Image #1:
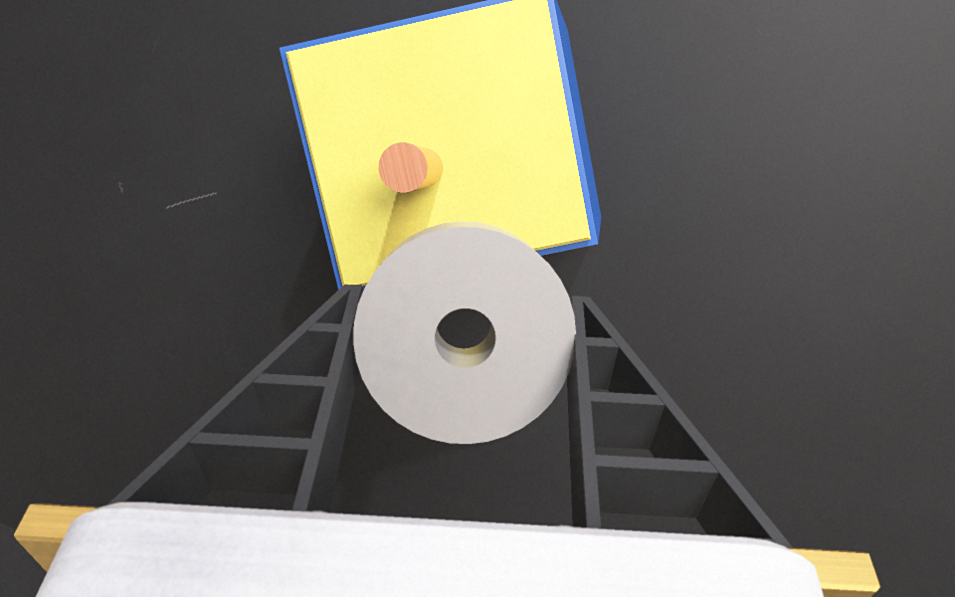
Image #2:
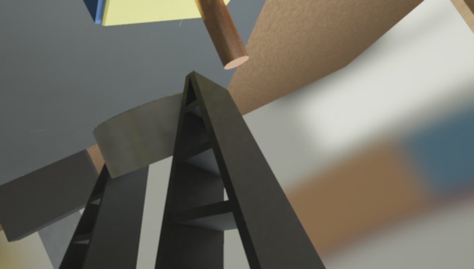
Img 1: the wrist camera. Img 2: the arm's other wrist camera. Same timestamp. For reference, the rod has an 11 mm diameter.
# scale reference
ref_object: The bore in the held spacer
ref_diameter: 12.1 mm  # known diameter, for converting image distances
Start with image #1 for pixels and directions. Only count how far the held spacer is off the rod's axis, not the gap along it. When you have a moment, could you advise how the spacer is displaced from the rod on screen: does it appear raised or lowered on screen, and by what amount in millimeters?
Lowered, 33.1 mm

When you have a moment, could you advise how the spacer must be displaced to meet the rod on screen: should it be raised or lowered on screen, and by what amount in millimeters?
Raised, 33.1 mm

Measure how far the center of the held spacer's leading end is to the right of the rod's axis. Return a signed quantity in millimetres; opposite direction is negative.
13.8

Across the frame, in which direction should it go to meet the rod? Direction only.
left

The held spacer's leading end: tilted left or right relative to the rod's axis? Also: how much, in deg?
left, 3.9°

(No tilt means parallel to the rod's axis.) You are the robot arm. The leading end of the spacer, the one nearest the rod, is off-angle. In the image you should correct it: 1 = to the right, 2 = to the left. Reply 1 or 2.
1
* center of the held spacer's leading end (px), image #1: [463, 321]
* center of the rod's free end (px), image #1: [402, 167]
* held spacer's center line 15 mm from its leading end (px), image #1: [465, 337]
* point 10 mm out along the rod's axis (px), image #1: [396, 167]
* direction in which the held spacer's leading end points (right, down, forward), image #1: [-0.04, -0.18, 0.98]
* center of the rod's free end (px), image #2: [236, 62]
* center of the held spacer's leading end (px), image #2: [160, 110]
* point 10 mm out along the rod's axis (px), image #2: [246, 85]
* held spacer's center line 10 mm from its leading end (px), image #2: [170, 137]
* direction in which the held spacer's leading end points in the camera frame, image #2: [-0.36, -0.93, -0.06]
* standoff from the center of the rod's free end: 8.1 mm
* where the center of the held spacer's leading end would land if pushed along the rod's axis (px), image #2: [150, 89]
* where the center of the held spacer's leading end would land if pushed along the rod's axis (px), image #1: [465, 314]
